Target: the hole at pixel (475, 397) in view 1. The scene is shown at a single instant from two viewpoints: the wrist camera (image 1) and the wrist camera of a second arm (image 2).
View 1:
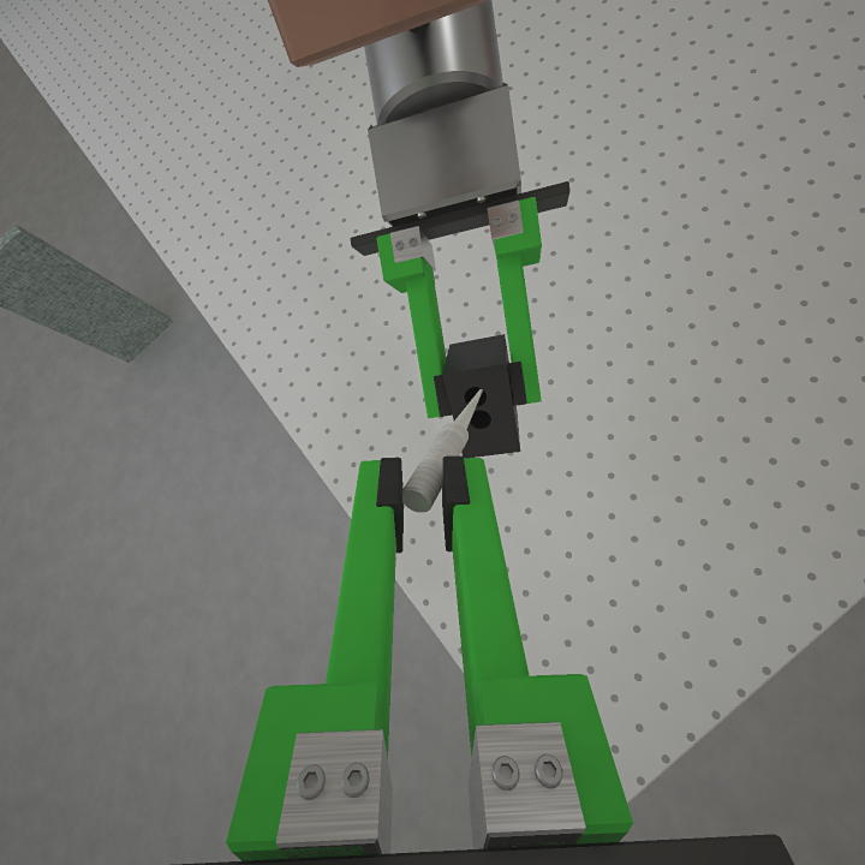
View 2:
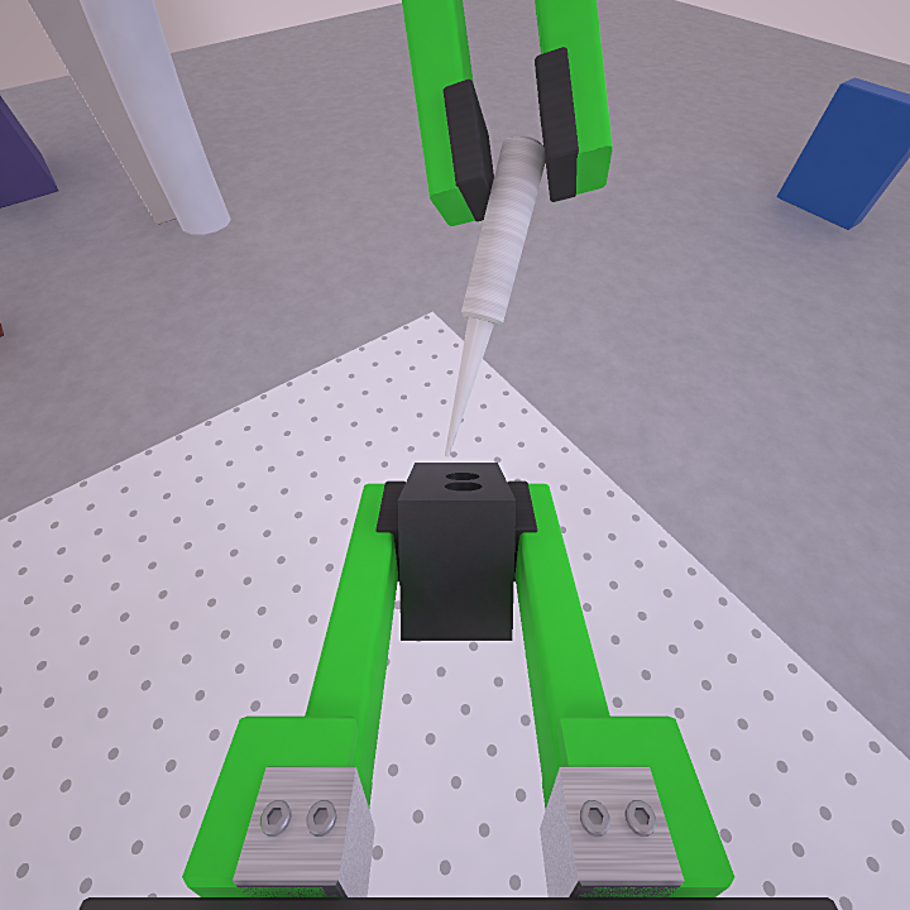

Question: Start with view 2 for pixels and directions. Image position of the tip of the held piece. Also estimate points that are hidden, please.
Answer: (446, 456)
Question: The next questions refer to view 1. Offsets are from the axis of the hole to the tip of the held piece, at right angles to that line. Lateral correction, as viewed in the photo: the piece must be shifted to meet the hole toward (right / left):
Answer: Left
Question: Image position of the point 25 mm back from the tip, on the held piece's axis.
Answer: (467, 413)
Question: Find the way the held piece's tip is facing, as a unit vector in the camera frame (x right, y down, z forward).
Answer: [0.36, -0.54, 0.76]
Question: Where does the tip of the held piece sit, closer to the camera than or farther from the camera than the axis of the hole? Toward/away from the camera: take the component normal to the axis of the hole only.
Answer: closer
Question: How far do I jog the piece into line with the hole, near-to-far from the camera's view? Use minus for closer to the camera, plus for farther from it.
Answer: +10.7 mm
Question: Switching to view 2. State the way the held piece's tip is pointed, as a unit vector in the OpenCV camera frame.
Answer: [-0.25, 0.95, 0.19]
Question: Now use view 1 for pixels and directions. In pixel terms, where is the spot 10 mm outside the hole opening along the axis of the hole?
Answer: (474, 405)
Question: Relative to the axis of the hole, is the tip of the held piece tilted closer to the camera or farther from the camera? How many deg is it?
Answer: 3° closer
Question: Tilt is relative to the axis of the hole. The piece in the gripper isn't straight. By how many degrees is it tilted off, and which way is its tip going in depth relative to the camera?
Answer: 3°, tip toward the camera
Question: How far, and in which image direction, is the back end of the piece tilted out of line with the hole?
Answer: 14° to the left
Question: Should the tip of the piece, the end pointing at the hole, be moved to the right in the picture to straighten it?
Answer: No
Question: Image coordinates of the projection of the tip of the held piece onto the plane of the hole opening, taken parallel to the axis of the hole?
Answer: (481, 380)
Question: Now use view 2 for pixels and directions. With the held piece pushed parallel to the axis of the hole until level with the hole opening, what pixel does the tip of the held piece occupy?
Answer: (446, 493)
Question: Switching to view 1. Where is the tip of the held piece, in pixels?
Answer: (481, 390)
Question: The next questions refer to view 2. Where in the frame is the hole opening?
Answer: (463, 486)
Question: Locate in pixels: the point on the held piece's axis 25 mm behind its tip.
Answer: (466, 377)
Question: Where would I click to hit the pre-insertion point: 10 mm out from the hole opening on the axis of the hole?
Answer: (463, 457)
